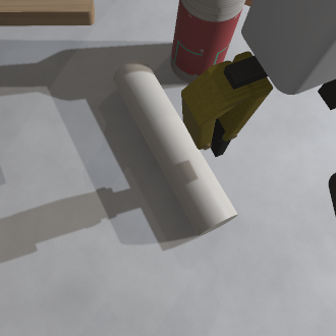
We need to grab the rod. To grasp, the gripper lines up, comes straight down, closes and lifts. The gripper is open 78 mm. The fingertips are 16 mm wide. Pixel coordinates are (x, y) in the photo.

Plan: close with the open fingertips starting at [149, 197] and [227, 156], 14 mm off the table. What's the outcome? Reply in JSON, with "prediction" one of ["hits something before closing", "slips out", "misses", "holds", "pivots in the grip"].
{"prediction": "holds"}
